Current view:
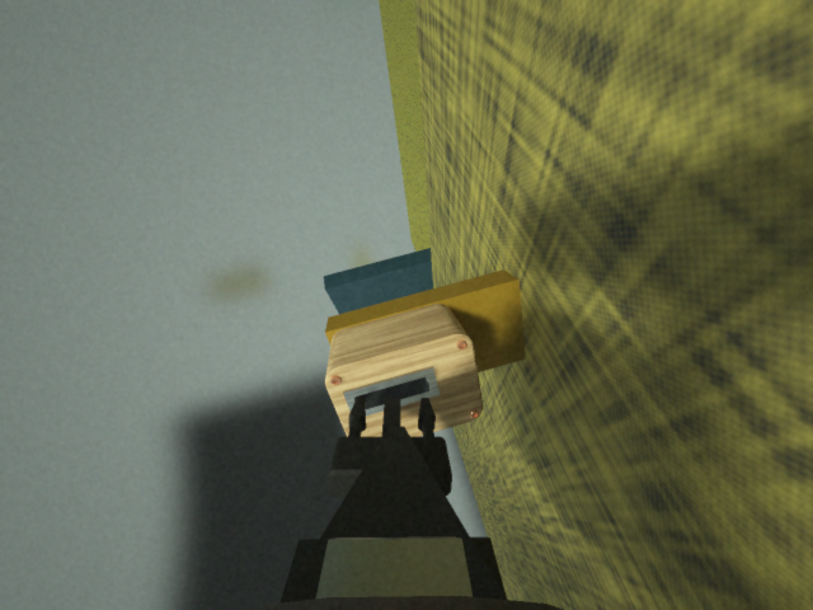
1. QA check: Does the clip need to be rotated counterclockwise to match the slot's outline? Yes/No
Yes
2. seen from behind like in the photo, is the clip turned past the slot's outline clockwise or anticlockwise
clockwise
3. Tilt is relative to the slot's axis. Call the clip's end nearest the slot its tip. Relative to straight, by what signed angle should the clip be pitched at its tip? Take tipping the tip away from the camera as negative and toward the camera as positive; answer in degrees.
+5°
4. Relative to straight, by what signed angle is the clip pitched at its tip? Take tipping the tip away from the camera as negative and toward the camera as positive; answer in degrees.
-5°
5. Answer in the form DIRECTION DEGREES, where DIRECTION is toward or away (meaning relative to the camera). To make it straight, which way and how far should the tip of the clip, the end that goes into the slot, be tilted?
toward 5
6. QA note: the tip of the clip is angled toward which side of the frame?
Right
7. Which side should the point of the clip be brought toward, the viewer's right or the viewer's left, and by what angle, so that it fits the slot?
The viewer's left, 6°
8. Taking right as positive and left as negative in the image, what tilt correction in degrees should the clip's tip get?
-6°
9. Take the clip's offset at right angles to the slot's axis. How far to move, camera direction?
2 mm away from the camera.
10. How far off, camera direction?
2 mm too close to the camera.
